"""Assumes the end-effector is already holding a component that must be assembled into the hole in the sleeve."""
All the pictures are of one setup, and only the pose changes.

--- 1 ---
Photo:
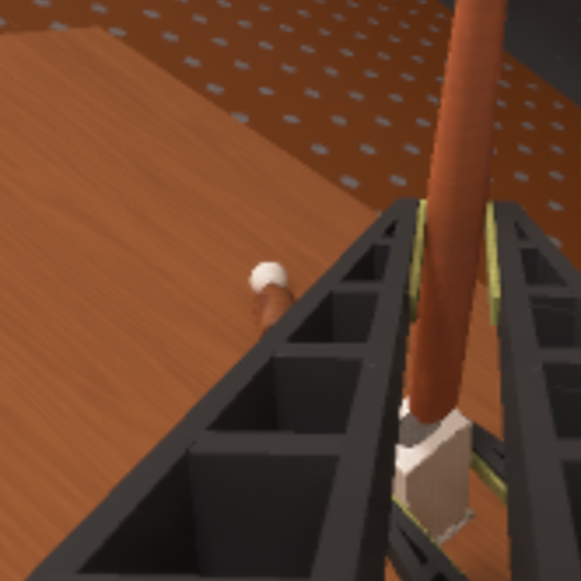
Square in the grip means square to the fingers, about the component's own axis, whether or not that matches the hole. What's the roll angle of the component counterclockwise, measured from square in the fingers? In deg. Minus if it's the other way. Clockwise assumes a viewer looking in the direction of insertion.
+31
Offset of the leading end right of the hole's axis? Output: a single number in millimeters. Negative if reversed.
+3
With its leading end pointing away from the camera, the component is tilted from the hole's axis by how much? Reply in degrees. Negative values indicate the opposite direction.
-4
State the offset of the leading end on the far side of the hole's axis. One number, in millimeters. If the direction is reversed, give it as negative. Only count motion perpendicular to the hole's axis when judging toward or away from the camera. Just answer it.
-4
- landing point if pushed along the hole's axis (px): [431, 442]

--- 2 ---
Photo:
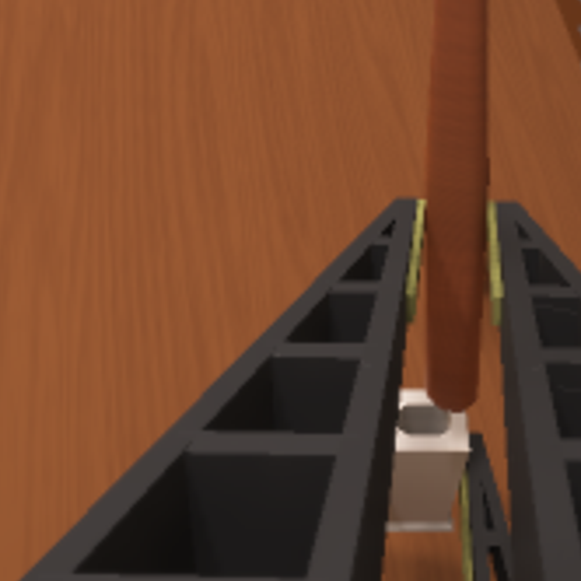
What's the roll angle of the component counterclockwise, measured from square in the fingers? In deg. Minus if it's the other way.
-11
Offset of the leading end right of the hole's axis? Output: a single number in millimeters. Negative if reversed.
+5
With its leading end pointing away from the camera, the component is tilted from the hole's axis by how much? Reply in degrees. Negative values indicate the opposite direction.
-5
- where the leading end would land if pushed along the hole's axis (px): [446, 425]

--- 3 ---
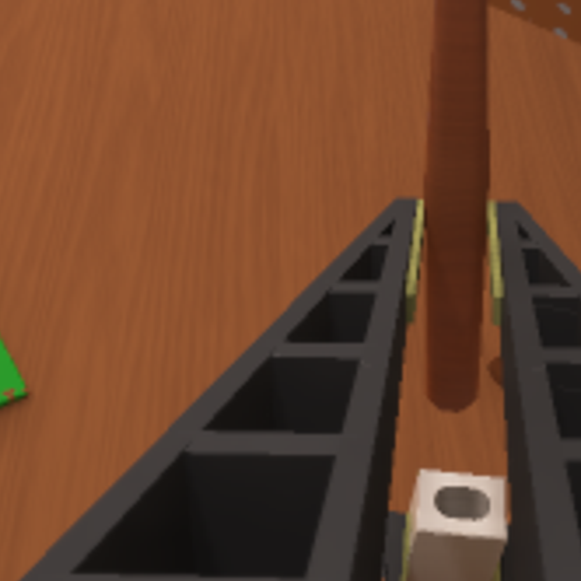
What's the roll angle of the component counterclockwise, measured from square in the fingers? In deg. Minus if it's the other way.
0
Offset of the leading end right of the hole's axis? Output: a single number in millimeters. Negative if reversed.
-8
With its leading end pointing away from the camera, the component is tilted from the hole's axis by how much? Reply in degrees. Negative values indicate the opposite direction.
+2
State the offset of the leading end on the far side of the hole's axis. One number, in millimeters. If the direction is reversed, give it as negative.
+9
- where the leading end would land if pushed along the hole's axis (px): [438, 455]

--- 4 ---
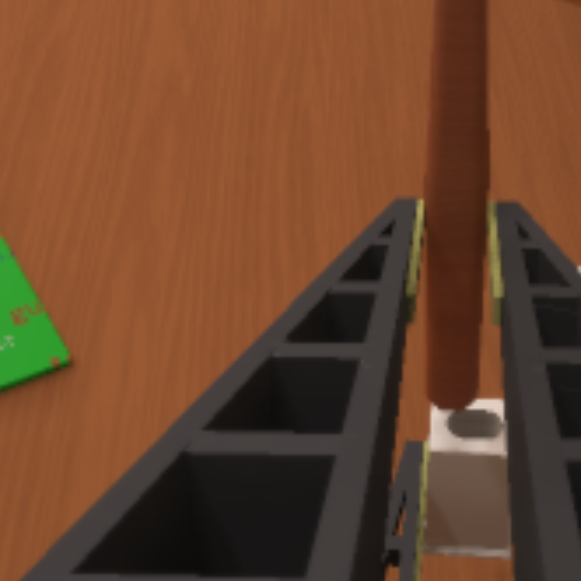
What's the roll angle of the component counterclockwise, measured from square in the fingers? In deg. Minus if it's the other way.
0
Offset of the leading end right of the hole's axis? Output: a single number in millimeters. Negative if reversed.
-5
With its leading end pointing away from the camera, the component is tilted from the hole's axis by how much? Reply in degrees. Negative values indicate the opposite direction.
+1
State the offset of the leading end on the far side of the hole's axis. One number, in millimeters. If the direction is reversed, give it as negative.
-1
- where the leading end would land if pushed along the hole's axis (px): [450, 424]

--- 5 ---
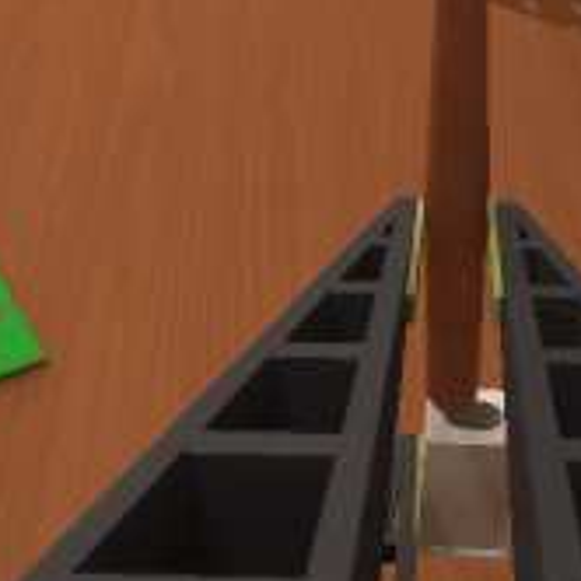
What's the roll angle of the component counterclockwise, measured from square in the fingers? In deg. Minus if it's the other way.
0
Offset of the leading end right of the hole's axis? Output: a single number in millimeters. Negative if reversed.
-5
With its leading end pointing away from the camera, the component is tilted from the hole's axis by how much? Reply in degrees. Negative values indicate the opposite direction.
+4
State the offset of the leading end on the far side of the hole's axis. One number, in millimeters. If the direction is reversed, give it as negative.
+2
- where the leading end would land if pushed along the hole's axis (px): [451, 405]

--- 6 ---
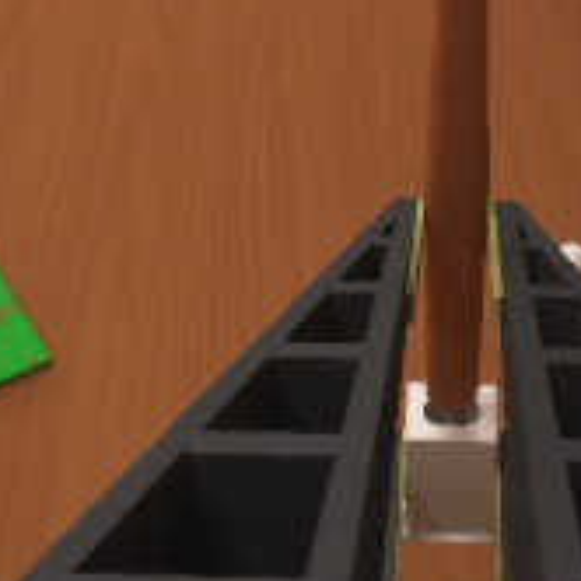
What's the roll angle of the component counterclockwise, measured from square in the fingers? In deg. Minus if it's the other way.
0
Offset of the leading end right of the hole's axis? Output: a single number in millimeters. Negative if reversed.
0
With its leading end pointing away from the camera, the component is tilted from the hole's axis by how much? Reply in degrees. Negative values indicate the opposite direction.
0
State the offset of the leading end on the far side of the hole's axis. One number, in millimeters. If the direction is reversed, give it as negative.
0
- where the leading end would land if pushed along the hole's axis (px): [451, 410]

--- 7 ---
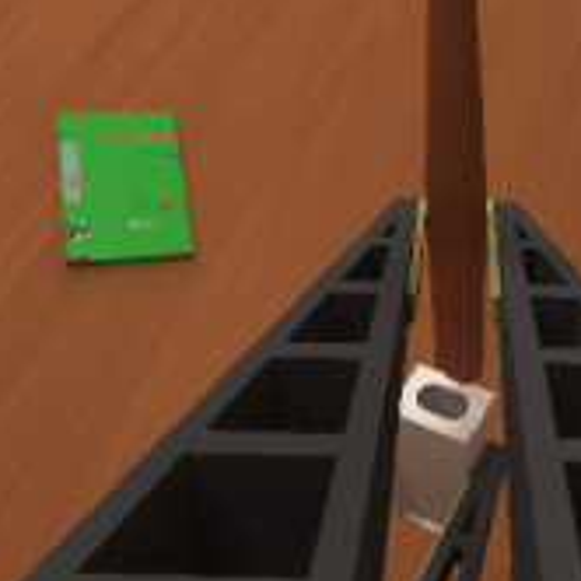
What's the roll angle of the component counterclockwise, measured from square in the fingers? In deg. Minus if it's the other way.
-25
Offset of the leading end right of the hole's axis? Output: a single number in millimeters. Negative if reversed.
+3
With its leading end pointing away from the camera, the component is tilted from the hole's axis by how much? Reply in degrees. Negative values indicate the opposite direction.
+9
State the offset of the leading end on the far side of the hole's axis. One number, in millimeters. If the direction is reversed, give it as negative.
+3
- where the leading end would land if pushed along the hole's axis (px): [458, 392]

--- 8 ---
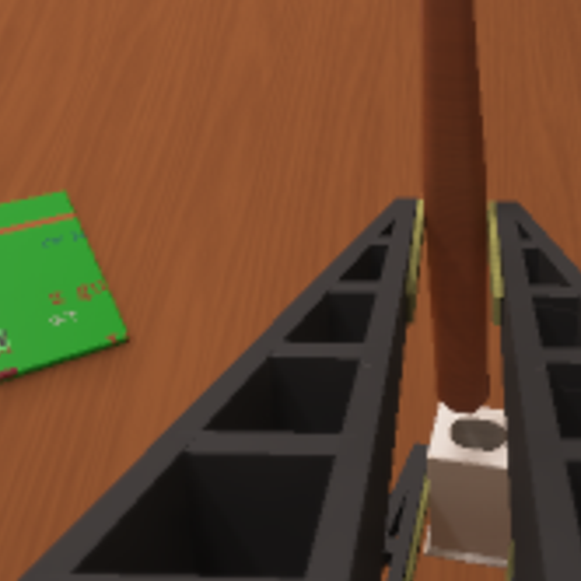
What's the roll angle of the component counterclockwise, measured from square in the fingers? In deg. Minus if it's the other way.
-6
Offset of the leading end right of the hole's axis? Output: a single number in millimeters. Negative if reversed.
-3
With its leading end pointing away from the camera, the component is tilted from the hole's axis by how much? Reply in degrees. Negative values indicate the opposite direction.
0
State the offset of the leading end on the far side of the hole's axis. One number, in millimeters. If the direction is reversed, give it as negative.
+1
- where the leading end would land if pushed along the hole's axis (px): [463, 429]
